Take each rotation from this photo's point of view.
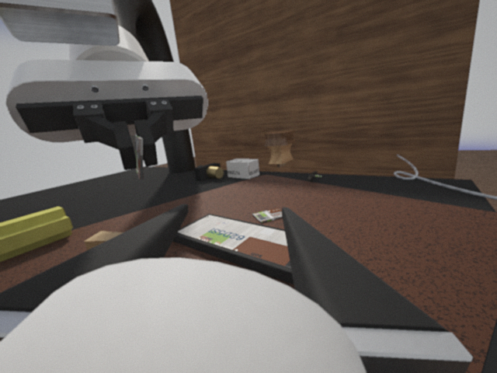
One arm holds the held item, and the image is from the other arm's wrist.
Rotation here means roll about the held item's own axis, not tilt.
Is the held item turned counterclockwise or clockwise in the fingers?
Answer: clockwise
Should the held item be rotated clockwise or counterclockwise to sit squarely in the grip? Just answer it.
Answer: counterclockwise
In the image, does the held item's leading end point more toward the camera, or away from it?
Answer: toward
